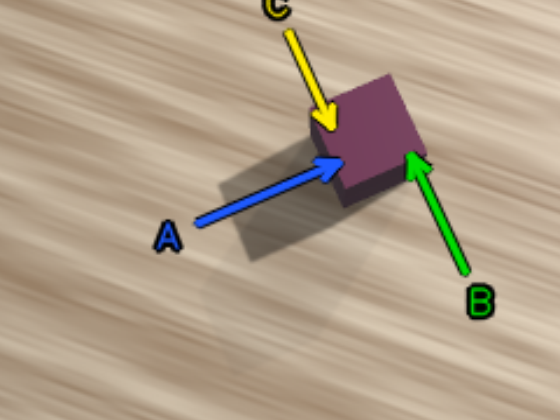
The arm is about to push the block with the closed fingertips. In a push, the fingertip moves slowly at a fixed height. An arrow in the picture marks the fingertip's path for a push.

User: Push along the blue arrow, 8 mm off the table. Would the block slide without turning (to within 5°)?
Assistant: Yes.
